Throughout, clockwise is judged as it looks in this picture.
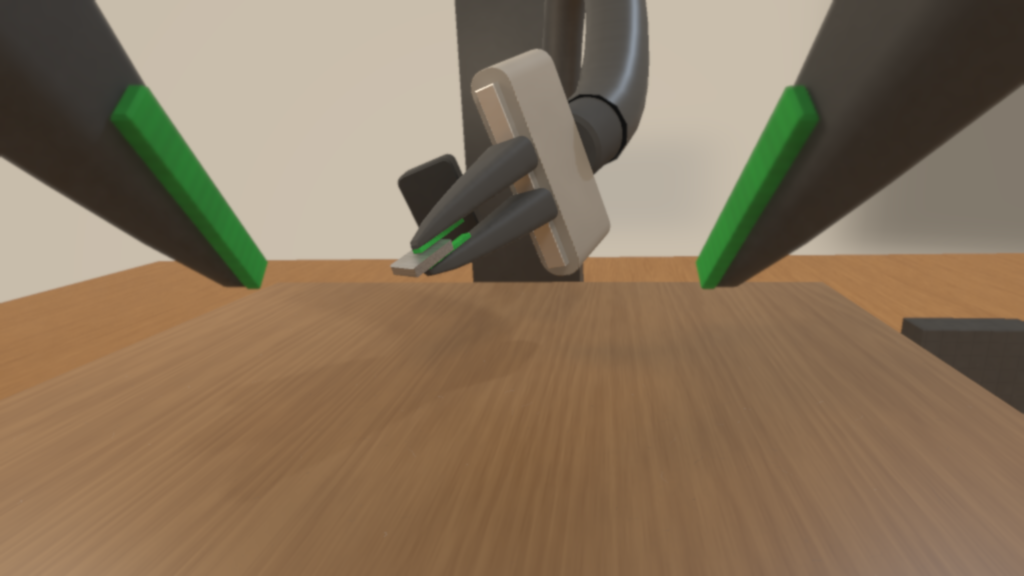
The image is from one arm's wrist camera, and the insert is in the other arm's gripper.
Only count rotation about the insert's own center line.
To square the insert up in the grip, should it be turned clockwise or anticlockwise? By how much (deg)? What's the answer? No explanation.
13.4° anticlockwise

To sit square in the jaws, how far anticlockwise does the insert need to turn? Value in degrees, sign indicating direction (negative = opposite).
13.4
